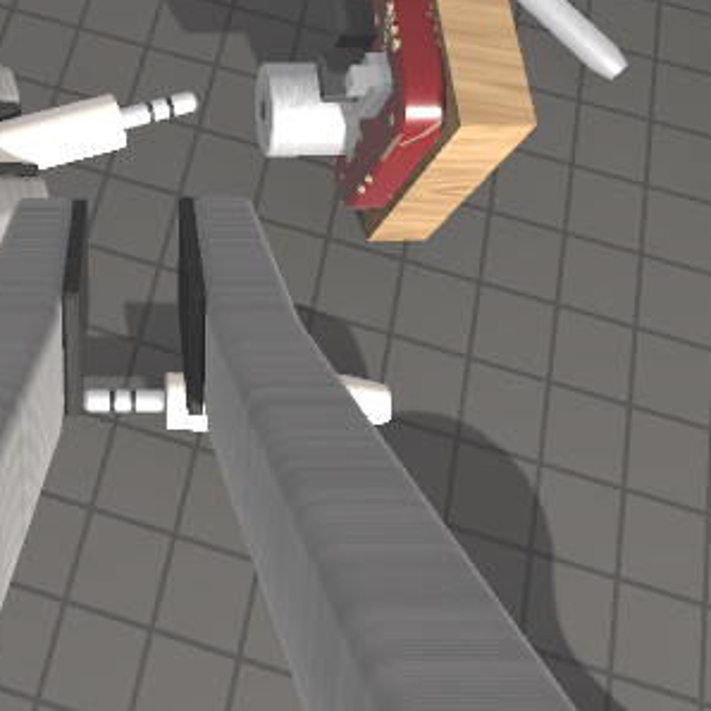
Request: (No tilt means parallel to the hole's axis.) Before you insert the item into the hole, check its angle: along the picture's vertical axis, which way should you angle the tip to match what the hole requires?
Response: Down
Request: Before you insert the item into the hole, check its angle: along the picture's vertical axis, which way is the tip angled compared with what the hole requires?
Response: Up
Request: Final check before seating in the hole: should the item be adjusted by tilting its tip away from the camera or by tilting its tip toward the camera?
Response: It should be adjusted by tilting its tip 7° toward the camera.
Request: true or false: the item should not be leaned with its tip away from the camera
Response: true
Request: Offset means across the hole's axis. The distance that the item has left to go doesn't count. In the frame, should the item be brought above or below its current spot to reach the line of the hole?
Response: Below
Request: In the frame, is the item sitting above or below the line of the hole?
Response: Above
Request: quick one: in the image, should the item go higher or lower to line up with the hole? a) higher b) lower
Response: b
